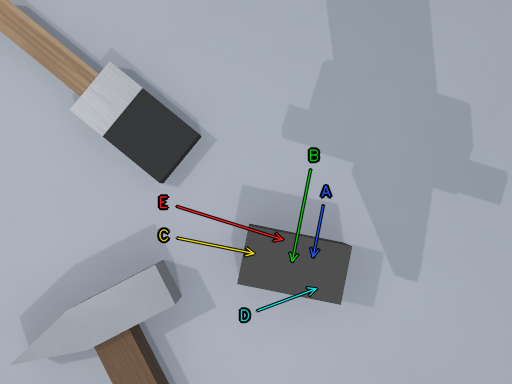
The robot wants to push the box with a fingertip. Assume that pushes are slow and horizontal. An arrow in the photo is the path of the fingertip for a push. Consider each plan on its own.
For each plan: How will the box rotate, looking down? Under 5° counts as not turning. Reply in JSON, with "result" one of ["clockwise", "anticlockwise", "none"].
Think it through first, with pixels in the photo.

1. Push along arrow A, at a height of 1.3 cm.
Center of mass: (292, 262)
Path: (323, 205) to (313, 256)
Looking along the push, its line passes 1.2 cm left of the center of mass.
Pushing on the left turns it clockwise.
Answer: {"result": "clockwise"}

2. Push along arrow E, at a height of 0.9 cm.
Center of mass: (292, 262)
Path: (176, 206) to (282, 239)
Looking along the push, its line passes 1.1 cm left of the center of mass.
Pushing on the left turns it clockwise.
Answer: {"result": "clockwise"}
